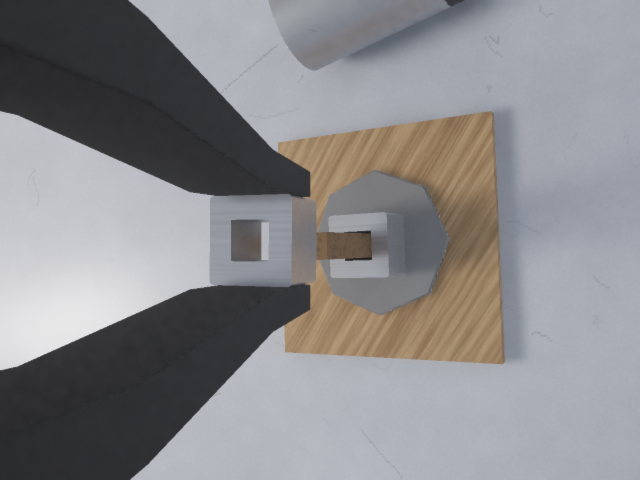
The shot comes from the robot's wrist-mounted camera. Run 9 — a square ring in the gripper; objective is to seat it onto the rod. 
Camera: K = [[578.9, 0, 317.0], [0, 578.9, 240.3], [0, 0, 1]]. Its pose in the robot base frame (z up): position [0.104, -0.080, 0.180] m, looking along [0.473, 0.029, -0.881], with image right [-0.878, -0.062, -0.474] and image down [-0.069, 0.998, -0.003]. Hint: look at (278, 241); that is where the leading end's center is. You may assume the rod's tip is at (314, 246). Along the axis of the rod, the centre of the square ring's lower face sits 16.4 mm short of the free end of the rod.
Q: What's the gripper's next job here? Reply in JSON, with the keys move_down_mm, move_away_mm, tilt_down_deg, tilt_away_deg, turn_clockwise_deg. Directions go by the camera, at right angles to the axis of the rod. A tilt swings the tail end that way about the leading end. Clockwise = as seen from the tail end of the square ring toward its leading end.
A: {"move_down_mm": 1.3, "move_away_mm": -0.8, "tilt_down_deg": 0, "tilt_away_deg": 8, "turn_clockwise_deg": -3}
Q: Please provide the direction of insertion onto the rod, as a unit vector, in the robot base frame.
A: [0.00, 0.00, -1.00]
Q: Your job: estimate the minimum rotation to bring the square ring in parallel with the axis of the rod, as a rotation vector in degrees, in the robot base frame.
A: [-1, 8, 0]
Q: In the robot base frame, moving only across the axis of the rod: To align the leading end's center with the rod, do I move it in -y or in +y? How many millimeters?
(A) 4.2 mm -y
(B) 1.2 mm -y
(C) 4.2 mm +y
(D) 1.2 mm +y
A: D
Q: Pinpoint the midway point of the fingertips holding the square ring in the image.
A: (271, 240)
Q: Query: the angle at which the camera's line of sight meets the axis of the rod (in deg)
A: 28.6
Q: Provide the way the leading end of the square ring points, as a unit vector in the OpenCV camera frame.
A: [0.34, 0.01, 0.94]
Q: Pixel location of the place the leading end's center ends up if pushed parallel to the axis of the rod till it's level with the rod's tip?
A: (311, 241)
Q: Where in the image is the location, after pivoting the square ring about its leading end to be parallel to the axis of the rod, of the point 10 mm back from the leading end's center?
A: (254, 241)
